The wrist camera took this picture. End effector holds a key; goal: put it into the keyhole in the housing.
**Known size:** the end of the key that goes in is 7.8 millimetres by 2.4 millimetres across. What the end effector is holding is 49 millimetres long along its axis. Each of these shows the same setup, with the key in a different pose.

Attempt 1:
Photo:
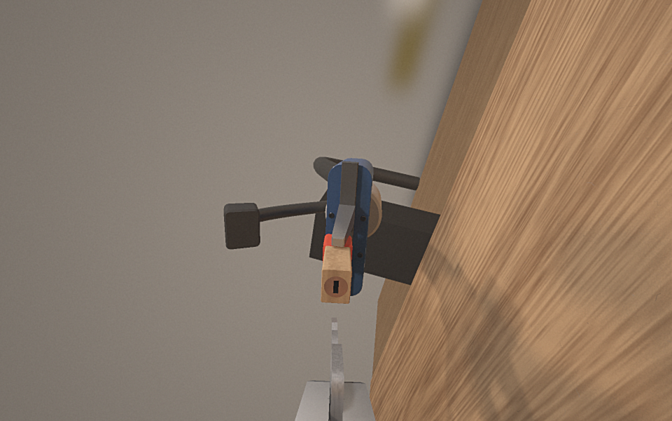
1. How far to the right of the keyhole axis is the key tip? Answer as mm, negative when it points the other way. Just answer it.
-0.2

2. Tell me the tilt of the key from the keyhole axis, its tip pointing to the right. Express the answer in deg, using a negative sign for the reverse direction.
-2

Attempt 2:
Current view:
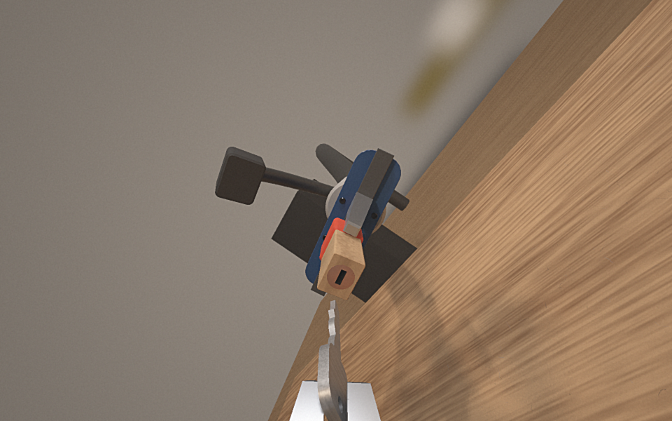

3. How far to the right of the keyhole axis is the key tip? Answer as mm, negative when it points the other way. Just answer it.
-3.0

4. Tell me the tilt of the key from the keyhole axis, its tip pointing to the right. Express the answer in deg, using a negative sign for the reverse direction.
-2

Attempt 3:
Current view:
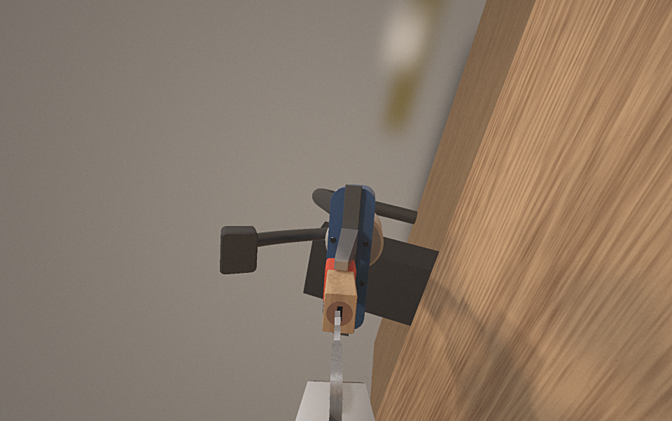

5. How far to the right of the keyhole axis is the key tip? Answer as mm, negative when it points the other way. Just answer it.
-0.9

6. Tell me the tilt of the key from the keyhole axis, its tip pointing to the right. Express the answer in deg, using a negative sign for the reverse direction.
0

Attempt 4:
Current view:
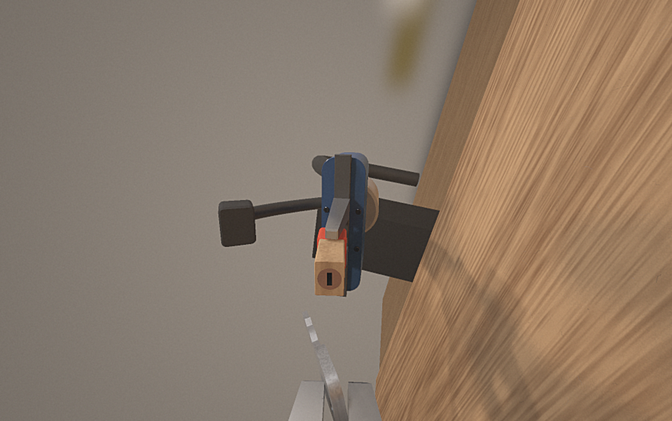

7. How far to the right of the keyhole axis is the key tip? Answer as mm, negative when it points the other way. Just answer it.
-9.7

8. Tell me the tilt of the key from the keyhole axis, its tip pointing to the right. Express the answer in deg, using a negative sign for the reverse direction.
-19

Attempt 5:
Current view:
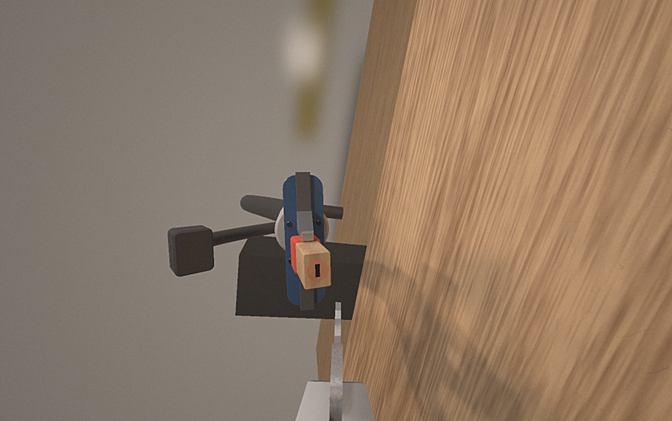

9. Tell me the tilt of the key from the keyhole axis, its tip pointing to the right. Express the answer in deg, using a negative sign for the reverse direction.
+19
